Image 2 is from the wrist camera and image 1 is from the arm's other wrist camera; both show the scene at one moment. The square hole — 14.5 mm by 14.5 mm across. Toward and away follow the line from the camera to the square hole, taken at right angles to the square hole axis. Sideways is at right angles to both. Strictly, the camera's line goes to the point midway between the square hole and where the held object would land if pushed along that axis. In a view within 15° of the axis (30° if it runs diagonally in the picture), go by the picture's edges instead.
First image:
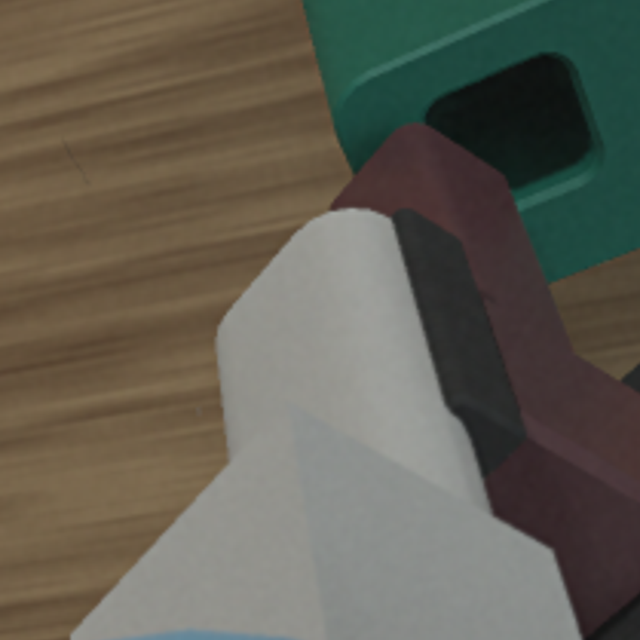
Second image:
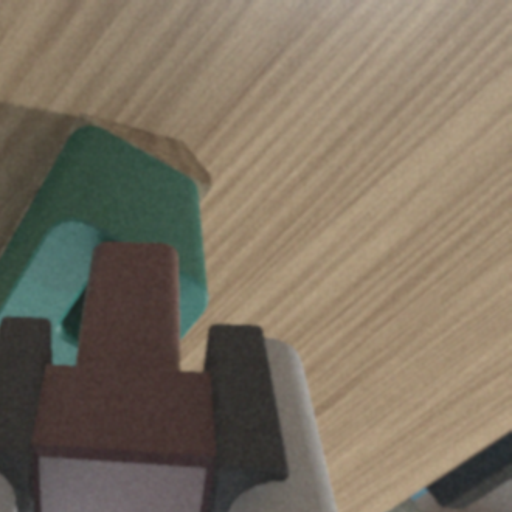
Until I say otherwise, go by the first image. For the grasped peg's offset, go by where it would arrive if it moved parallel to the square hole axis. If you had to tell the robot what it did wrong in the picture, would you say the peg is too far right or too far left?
I'd say it's too far left.
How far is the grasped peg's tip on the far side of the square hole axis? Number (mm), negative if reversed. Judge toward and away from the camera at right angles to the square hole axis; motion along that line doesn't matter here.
2
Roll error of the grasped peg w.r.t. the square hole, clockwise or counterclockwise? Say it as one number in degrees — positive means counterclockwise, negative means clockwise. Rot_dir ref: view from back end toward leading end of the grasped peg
30
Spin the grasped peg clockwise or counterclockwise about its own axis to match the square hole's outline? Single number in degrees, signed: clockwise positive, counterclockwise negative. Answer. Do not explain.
30
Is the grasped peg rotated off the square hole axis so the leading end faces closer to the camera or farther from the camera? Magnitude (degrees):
1° closer
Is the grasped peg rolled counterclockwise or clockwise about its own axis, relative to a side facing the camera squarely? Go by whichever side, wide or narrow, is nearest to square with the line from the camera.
Counterclockwise
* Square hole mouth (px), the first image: x=511, y=141
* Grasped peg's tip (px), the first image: x=417, y=202
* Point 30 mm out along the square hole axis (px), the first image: x=583, y=310
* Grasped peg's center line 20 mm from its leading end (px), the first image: x=452, y=315
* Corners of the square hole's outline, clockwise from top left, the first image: x=417, y=111, x=561, y=49, x=604, y=170, x=465, y=226
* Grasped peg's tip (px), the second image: x=133, y=280
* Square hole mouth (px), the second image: x=108, y=322
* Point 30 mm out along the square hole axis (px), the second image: x=98, y=436
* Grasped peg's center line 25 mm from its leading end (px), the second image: x=127, y=369
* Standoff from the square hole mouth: 1 mm
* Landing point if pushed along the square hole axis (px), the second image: x=133, y=275
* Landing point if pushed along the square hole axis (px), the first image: x=415, y=195
